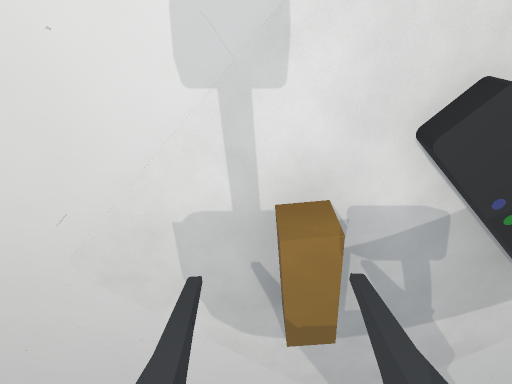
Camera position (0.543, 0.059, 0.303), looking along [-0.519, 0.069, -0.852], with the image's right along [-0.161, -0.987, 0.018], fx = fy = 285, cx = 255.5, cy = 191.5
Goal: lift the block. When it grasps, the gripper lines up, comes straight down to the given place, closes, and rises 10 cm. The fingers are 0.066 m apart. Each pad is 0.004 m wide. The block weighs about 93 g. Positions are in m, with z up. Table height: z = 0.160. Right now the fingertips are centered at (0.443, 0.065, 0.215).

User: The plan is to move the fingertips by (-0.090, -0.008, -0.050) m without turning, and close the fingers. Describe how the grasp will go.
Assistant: It's held firmly, and lifts cleanly.

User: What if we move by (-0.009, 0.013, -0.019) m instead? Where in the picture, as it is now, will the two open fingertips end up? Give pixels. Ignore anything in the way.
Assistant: (187, 264) and (313, 262)

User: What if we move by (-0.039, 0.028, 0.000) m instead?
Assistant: (168, 336) and (294, 333)

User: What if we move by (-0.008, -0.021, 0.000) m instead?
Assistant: (252, 285) and (396, 282)
